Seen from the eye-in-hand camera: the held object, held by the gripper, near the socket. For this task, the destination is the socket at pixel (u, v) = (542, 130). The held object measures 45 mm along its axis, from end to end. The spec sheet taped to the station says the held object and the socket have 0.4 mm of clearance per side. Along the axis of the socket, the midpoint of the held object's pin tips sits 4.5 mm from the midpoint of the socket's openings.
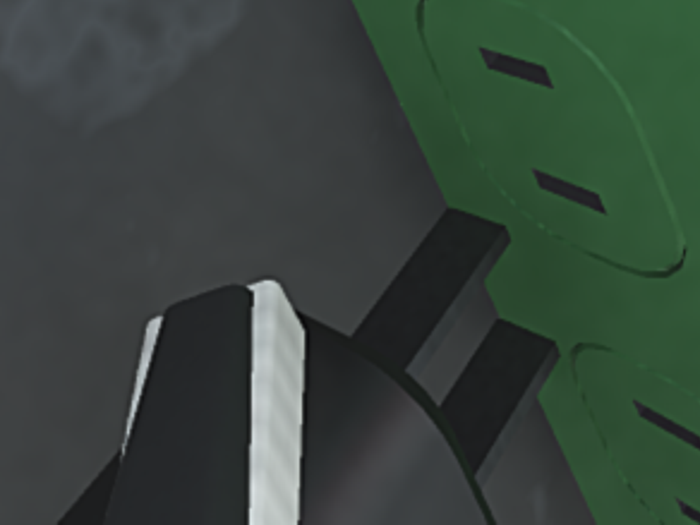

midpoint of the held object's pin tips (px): (506, 277)
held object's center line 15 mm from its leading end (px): (403, 430)
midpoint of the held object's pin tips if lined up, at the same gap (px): (509, 170)
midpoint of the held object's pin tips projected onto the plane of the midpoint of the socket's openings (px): (535, 238)

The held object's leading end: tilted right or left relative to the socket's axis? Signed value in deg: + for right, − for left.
-3

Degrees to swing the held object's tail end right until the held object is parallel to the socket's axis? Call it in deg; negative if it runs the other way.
-3

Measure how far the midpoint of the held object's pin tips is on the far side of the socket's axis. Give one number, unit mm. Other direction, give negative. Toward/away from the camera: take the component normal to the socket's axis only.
15.7

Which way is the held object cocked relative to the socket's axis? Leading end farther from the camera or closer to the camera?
farther
